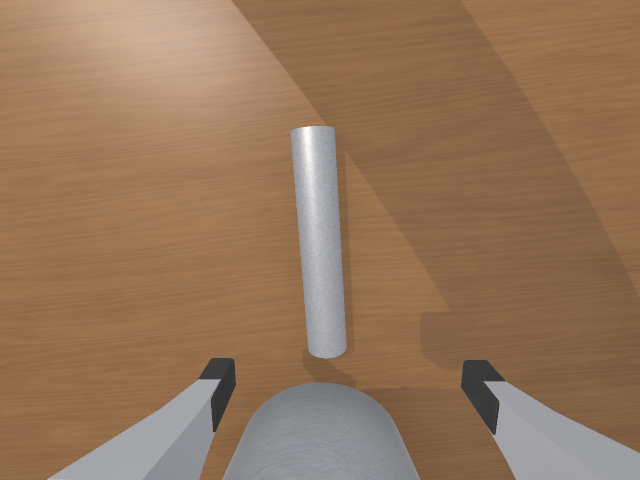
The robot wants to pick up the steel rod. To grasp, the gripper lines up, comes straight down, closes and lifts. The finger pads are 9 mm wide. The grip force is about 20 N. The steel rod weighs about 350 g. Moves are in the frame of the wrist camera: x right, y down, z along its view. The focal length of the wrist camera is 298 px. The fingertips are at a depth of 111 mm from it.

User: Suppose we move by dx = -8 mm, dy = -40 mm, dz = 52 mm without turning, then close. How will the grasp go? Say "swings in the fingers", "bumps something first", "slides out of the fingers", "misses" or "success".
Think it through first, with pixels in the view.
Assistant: Open fingertips: [247, 256] and [401, 257]
Their height above the table: 10 mm
Way in: clear.
The fingers overlap it by 12 mm from their tips.
Width at the pads: 22 mm
Once gripped, the pads press on it head-on.
Weight: about 350 g
Center of mass: [320, 246], 6 mm horizontally from the middle of where it's gripped
The pads can hold that.
Answer: success
